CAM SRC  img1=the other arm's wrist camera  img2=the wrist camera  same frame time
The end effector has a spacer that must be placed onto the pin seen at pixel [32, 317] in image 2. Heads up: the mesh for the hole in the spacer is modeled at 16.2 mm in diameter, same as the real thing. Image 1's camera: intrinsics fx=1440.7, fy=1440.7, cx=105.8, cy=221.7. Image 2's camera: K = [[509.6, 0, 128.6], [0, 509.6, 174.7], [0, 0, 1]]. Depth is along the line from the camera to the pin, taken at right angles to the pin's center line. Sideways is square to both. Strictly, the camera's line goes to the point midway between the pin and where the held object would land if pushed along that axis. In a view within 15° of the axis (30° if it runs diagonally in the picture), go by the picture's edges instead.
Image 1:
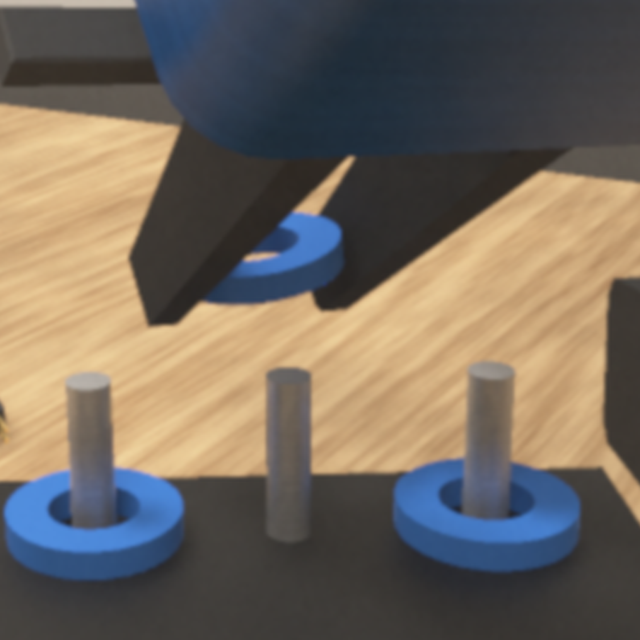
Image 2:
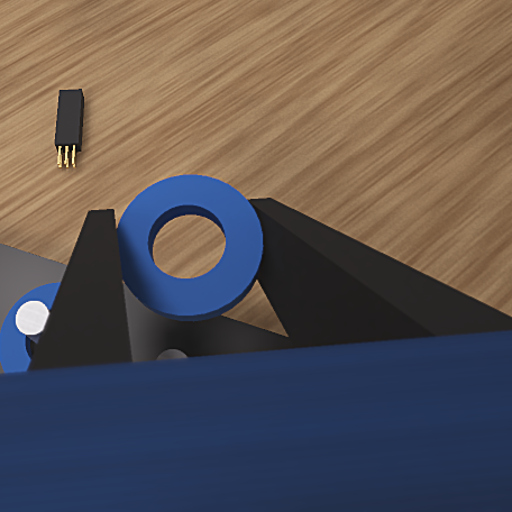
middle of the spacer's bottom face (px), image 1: [258, 270]
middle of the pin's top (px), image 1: [88, 380]
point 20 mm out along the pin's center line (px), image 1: [83, 268]
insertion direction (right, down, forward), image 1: [0.04, 0.96, 0.29]
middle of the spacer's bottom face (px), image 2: [189, 249]
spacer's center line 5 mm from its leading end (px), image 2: [186, 241]
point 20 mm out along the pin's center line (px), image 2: [6, 293]
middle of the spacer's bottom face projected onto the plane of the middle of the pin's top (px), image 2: [188, 265]
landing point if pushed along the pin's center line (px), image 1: [258, 327]

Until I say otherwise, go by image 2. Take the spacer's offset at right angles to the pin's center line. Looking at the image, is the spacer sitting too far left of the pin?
No

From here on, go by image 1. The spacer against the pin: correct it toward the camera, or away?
toward the camera

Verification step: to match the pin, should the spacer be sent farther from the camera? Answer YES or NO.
NO
